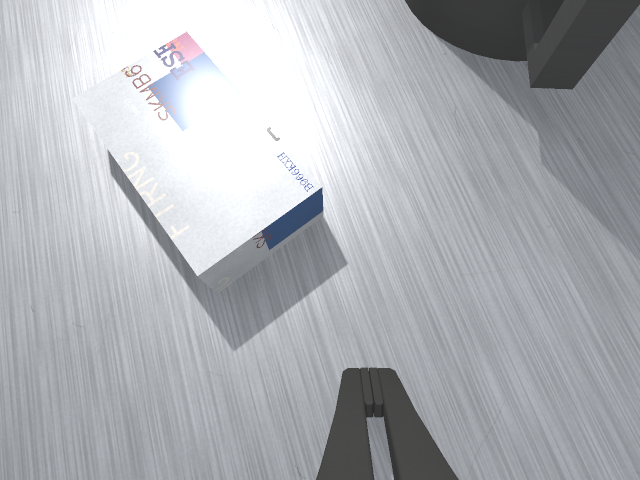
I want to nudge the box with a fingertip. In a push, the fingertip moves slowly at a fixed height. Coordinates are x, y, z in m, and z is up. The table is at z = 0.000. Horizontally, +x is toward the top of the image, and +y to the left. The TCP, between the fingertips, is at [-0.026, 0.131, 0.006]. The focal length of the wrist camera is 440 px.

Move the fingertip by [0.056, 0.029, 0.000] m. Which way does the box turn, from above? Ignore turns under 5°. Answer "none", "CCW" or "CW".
CCW

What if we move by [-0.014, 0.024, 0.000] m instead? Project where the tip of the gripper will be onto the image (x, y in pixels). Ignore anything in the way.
[274, 430]

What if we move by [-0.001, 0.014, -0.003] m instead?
[317, 377]
